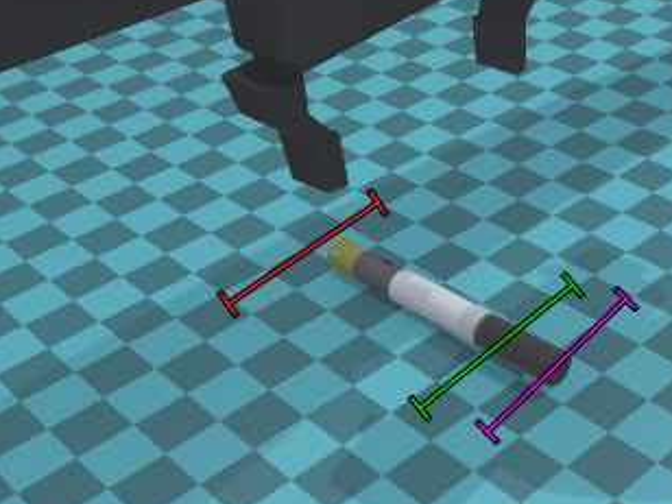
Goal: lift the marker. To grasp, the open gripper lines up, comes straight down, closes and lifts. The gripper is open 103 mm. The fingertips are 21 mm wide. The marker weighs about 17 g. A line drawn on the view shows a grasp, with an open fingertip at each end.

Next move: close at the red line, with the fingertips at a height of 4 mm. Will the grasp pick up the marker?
No.
